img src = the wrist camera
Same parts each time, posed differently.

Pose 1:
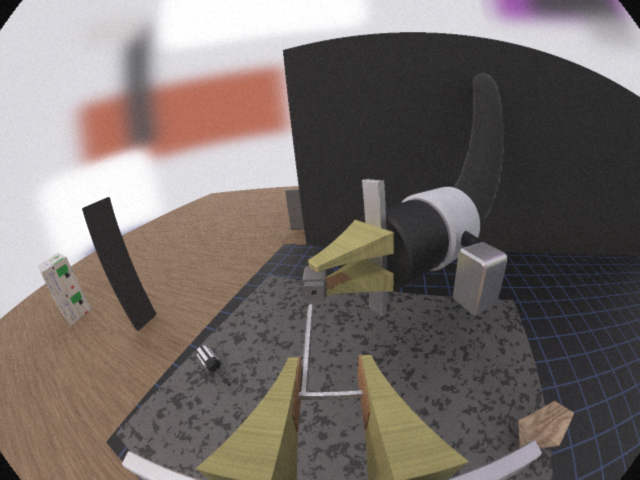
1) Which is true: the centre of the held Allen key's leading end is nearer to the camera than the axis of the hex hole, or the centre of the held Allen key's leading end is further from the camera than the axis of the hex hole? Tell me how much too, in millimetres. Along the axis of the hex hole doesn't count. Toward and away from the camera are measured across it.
0.4 mm nearer
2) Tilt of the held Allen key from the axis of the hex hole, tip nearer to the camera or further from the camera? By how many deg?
0 degrees
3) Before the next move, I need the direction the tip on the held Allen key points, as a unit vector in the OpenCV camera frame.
[0.01, -0.32, 0.95]

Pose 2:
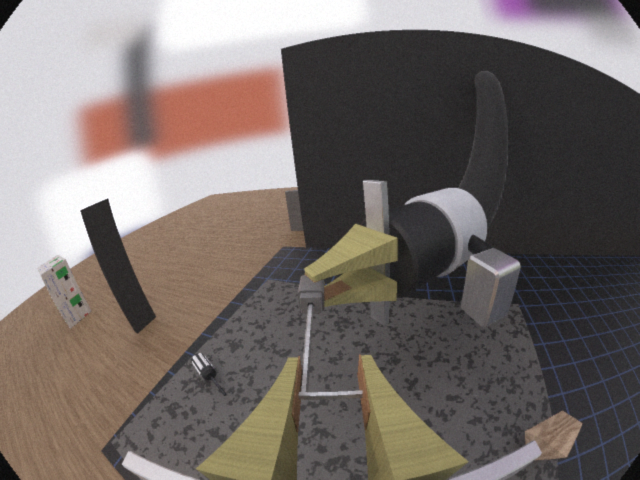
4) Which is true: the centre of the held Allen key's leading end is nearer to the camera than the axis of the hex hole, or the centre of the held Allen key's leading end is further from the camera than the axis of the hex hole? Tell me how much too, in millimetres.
0.0 mm
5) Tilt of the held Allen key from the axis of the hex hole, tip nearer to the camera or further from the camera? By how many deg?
0 degrees
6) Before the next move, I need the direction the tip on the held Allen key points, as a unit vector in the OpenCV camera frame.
[0.01, -0.32, 0.95]

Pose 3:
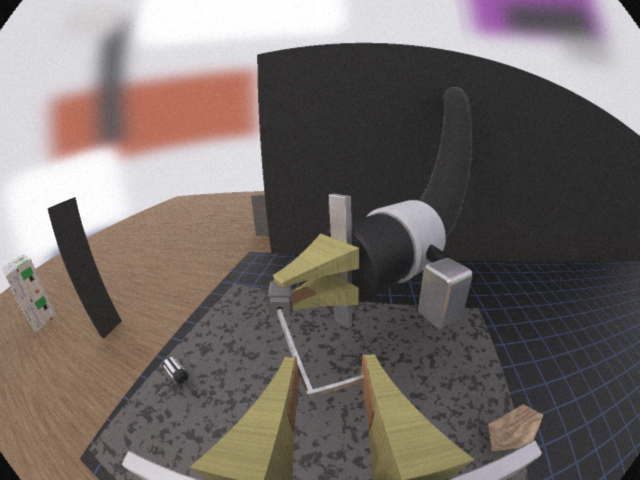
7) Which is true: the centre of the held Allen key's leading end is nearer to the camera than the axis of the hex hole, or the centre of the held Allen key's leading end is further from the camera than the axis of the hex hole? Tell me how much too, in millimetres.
6.3 mm nearer
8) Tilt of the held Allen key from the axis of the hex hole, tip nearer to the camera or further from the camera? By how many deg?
3 degrees further
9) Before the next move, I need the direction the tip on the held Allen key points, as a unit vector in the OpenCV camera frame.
[-0.33, -0.26, 0.91]

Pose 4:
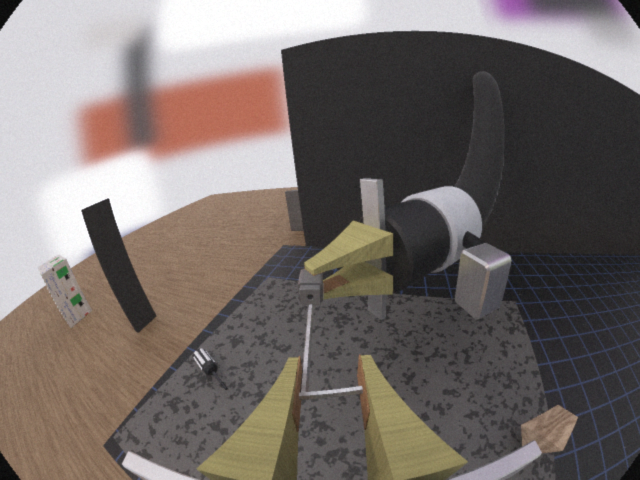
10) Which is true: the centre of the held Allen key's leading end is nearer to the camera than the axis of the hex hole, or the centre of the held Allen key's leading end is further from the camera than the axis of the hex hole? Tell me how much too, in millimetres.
0.4 mm further
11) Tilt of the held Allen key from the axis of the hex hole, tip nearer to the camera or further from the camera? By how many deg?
0 degrees
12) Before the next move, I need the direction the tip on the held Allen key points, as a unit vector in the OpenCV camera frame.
[0.01, -0.32, 0.95]

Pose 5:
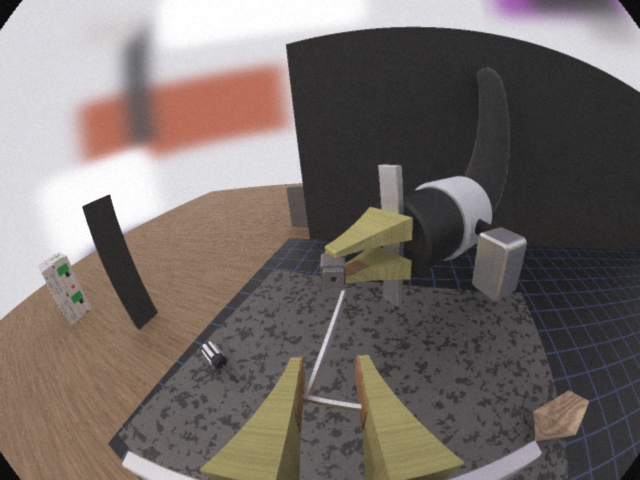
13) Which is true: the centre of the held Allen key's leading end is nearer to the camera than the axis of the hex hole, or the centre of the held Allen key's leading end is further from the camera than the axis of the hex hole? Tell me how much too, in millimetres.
0.0 mm
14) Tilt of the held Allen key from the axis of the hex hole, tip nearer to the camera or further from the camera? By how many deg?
11 degrees nearer
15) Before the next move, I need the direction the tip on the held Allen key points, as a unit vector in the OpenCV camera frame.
[0.29, -0.52, 0.80]

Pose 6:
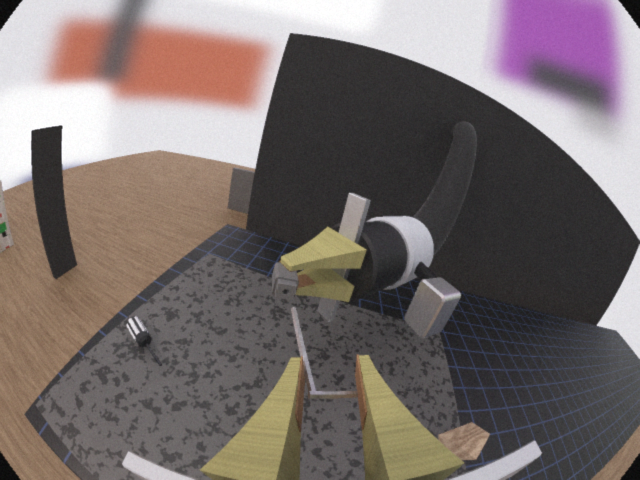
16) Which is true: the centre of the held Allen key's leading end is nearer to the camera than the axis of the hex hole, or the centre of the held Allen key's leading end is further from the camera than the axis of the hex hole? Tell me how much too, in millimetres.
1.2 mm further
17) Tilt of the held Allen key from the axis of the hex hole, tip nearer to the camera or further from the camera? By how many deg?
5 degrees further
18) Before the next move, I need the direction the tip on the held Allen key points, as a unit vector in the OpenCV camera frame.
[-0.21, -0.28, 0.94]
